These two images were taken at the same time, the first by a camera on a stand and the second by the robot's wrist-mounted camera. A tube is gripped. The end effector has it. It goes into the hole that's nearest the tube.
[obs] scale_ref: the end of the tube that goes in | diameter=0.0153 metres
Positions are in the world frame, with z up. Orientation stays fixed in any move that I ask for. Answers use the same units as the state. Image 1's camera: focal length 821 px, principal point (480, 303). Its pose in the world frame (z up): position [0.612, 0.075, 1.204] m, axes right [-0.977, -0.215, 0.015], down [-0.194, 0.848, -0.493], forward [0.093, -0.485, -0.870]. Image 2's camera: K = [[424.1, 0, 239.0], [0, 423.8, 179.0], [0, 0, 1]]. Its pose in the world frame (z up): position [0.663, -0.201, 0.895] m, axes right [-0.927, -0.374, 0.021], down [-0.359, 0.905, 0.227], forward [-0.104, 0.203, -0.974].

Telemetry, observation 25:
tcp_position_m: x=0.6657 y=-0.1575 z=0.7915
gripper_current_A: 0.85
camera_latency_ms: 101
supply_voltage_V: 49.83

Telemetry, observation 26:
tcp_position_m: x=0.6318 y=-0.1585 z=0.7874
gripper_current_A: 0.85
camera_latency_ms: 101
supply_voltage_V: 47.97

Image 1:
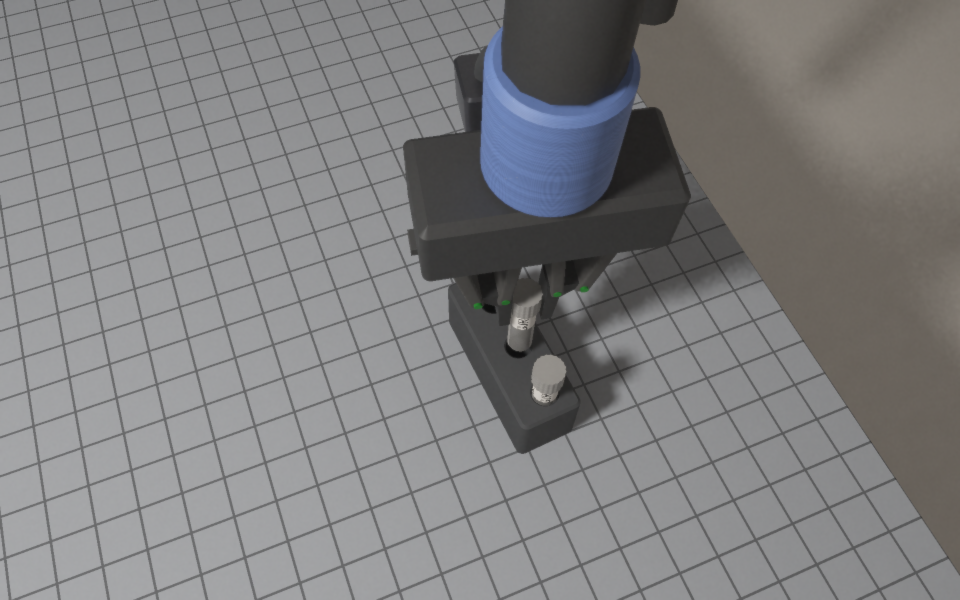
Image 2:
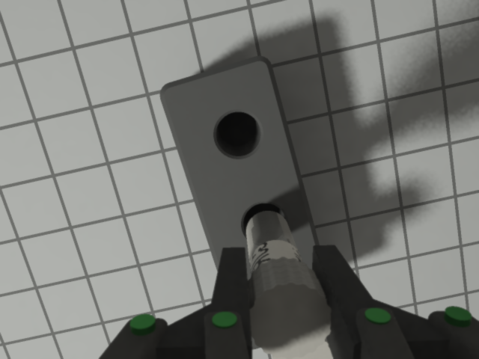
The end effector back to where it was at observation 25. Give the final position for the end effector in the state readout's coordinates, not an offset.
x=0.6657 y=-0.1575 z=0.7915
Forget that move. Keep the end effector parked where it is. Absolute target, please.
x=0.6318 y=-0.1585 z=0.7874
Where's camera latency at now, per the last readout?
101 ms
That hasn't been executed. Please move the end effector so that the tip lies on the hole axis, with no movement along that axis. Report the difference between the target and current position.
x=0.0003 y=0.0001 z=0.0000
